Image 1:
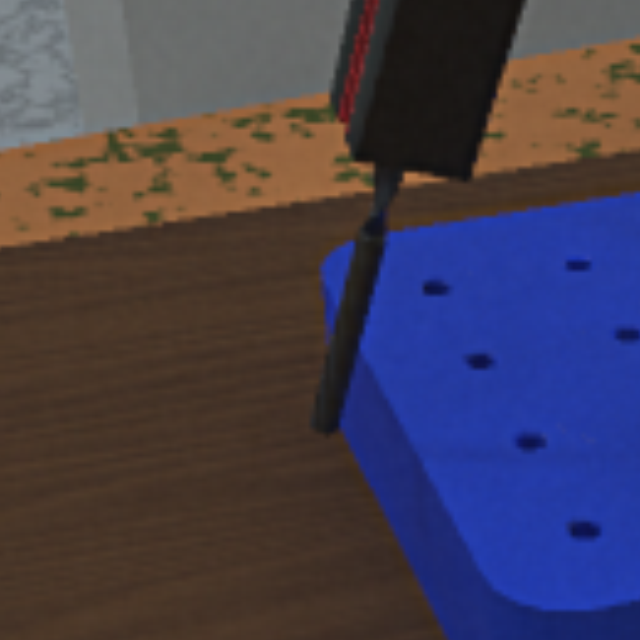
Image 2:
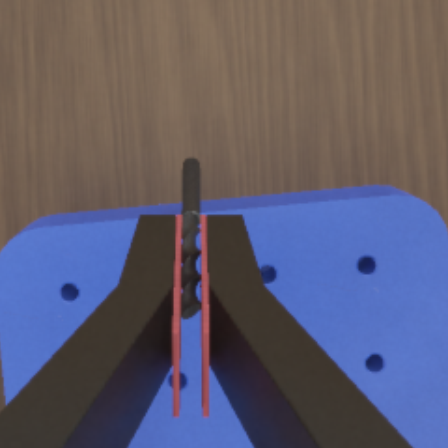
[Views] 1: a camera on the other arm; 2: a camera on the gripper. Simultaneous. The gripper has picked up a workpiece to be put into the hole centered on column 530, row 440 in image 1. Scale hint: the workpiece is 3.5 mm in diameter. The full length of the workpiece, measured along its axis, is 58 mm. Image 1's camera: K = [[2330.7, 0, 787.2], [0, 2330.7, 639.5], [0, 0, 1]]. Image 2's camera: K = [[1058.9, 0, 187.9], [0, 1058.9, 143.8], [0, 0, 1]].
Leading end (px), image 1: (323, 428)
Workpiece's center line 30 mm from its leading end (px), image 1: (381, 200)
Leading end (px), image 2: (191, 165)
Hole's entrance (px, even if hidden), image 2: (168, 283)
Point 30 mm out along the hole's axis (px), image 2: (163, 316)
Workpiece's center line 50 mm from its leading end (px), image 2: (191, 286)
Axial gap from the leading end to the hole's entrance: 2.7 mm
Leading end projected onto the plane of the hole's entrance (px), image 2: (191, 164)
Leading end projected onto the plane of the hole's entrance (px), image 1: (325, 447)

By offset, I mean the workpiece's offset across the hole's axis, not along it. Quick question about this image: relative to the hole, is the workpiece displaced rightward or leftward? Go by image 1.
It's displaced leftward.

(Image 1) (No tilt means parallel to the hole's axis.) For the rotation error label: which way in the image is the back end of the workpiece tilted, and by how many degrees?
Right, 17°

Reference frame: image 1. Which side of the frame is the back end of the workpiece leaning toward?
Right

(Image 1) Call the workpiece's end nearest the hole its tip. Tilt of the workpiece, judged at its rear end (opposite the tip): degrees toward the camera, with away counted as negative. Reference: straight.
-3°

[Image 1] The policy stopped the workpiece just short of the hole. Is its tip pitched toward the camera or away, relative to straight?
Its tip is pitched toward the camera.

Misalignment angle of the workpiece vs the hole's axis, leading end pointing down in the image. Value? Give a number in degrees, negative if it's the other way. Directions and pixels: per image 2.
-17

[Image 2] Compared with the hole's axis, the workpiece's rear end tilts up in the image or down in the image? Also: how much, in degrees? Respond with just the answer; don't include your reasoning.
Down, 17 deg
